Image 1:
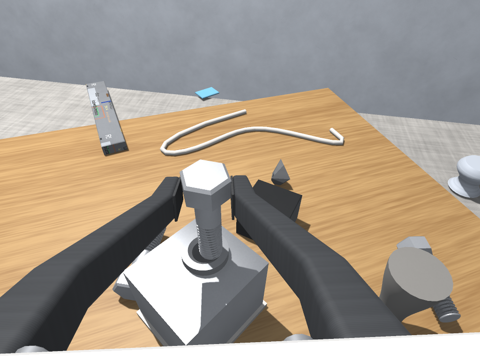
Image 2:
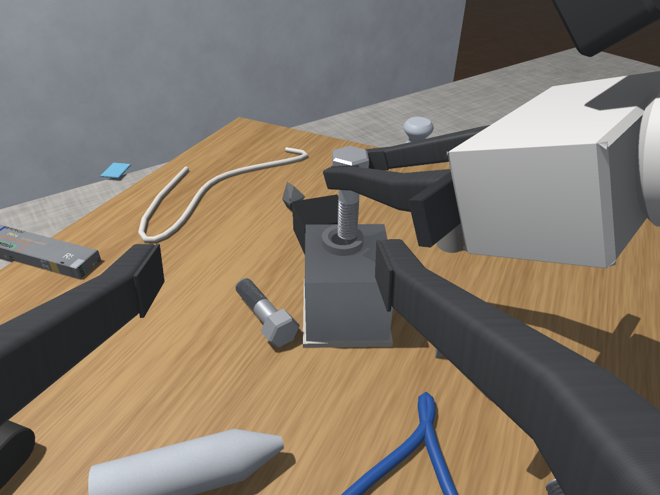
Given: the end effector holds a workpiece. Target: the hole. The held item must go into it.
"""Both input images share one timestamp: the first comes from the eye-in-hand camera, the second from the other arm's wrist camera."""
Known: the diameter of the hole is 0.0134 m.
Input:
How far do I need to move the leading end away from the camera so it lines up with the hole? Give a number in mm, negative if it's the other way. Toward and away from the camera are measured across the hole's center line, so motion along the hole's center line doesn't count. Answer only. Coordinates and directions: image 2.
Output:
-1.9
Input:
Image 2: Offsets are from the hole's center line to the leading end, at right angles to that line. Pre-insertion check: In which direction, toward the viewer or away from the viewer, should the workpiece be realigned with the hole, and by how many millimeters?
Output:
Toward the viewer, 1.9 mm
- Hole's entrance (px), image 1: (204, 249)
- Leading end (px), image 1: (211, 250)
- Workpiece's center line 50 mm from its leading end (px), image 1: (205, 178)
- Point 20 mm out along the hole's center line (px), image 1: (202, 224)
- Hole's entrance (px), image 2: (342, 236)
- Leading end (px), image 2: (347, 234)
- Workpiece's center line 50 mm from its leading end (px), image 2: (350, 157)
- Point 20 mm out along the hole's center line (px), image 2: (343, 207)
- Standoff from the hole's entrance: 0.1 mm
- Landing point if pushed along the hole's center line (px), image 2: (347, 234)
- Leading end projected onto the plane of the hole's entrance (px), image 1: (211, 250)
